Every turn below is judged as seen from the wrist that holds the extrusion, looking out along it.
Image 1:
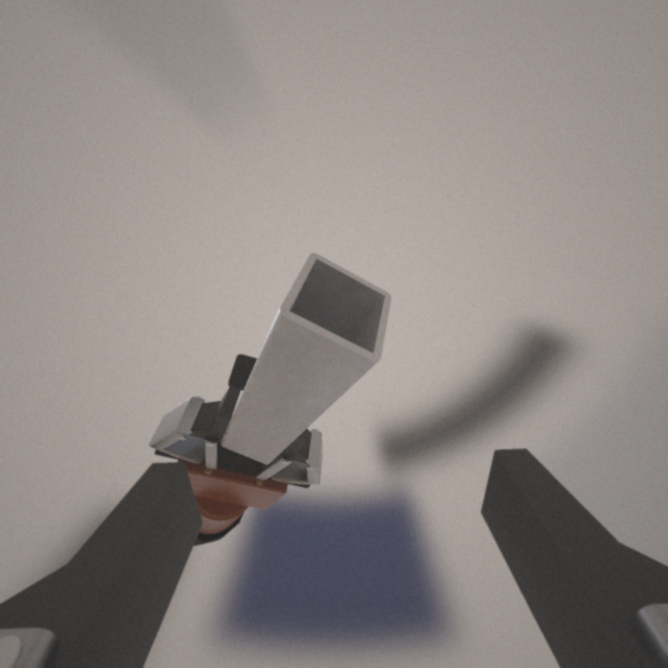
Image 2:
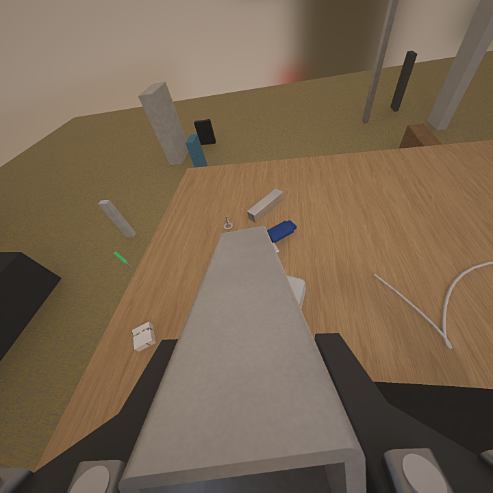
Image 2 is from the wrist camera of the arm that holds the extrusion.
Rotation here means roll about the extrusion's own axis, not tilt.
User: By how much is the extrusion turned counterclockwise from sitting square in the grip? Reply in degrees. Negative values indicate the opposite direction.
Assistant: 8.3
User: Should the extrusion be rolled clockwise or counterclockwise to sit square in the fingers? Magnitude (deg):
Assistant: 8.3° clockwise
